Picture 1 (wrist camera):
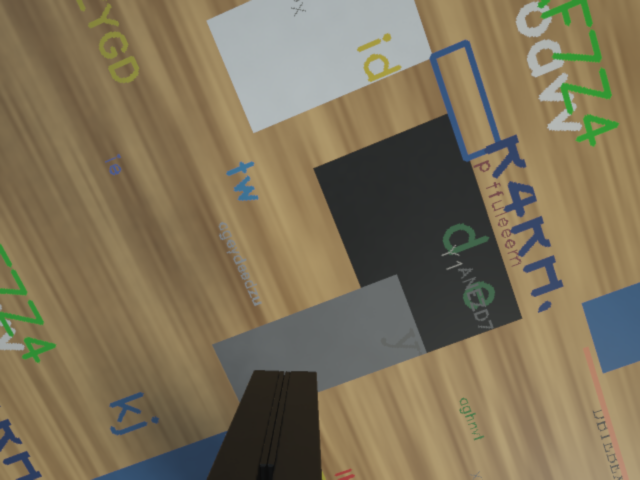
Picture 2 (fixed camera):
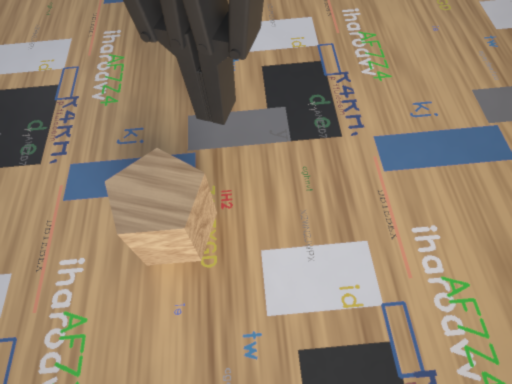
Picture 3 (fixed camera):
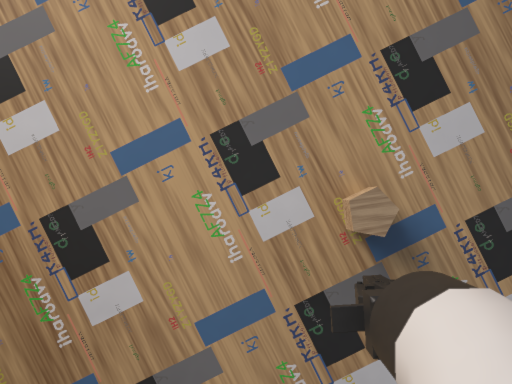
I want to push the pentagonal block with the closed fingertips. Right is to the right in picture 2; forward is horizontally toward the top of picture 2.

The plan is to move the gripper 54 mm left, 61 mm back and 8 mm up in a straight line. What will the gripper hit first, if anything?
The pentagonal block
